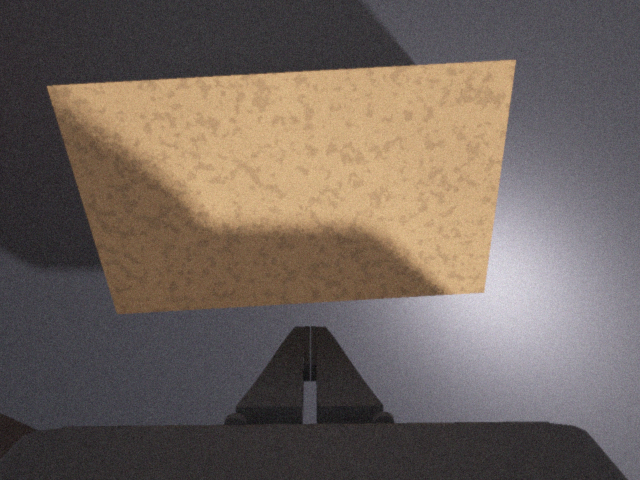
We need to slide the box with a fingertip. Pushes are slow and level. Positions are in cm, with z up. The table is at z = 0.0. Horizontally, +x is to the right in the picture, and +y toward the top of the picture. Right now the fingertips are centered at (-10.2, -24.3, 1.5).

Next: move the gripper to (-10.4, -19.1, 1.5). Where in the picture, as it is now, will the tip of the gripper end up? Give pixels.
(301, 202)

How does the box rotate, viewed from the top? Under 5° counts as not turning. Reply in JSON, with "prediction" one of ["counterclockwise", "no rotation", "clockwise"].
{"prediction": "no rotation"}
